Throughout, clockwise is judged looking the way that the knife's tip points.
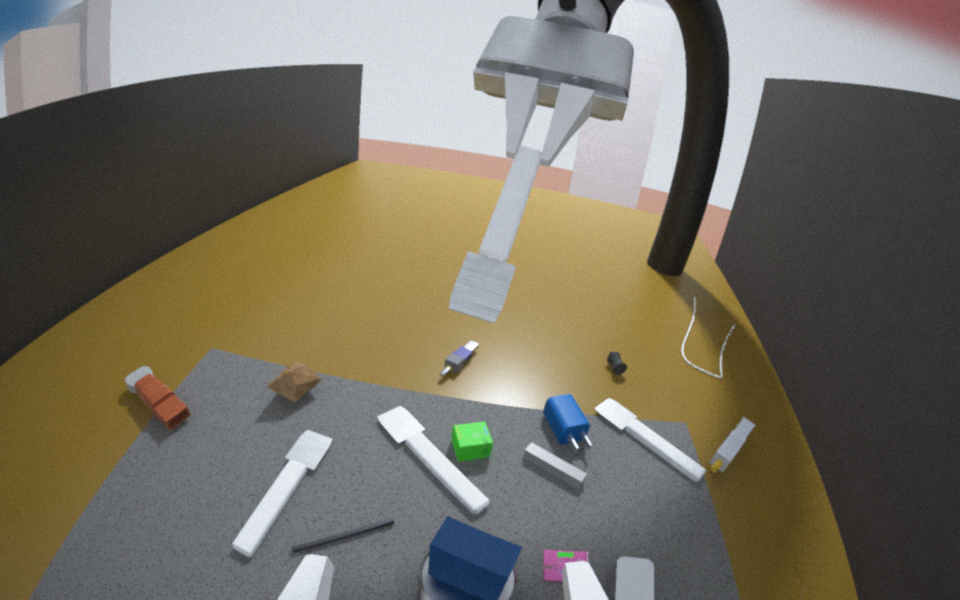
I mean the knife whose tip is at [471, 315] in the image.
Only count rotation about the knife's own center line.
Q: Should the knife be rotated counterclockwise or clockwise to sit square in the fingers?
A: Clockwise

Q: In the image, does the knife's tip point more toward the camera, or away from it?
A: Toward

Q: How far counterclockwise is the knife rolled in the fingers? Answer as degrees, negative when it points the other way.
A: 5
